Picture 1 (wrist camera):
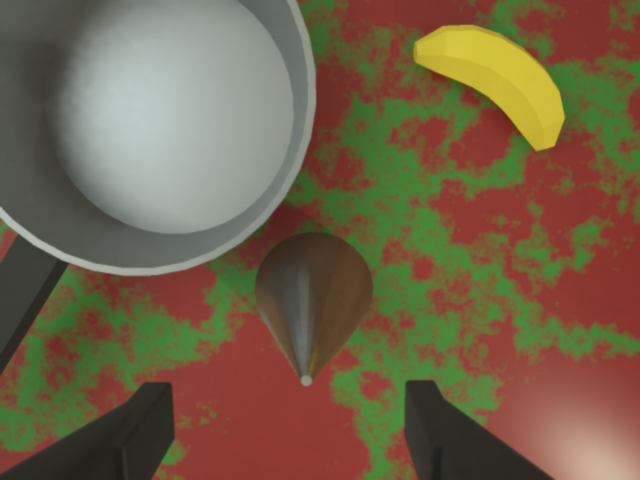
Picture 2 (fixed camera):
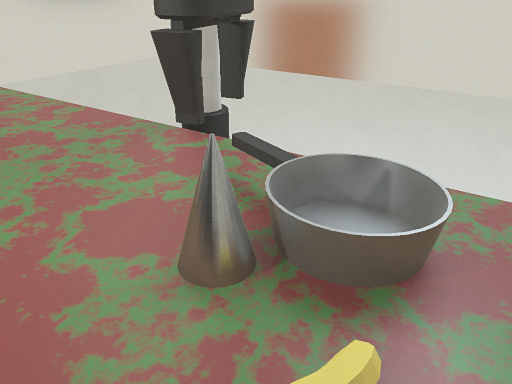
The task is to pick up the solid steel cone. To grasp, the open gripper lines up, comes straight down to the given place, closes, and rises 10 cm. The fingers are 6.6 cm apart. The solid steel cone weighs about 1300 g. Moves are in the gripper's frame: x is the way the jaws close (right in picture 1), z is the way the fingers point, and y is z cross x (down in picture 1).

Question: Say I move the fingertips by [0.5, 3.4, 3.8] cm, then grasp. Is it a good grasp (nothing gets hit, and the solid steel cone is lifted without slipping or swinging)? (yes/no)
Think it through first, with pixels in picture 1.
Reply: Open fingertips: [225, 444] and [398, 443]
Their height above the table: 10.3 cm
Way in: clear.
Between the pads: nothing. They close 2.0 cm to the side of it.
Answer: no

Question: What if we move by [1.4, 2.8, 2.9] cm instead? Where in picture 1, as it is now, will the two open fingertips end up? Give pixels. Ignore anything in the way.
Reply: [245, 442] and [428, 441]

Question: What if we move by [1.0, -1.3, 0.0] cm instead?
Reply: [206, 369] and [440, 367]

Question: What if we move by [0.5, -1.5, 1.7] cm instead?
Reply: [205, 340] and [411, 338]

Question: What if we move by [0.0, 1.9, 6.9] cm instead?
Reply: [227, 370] and [374, 369]
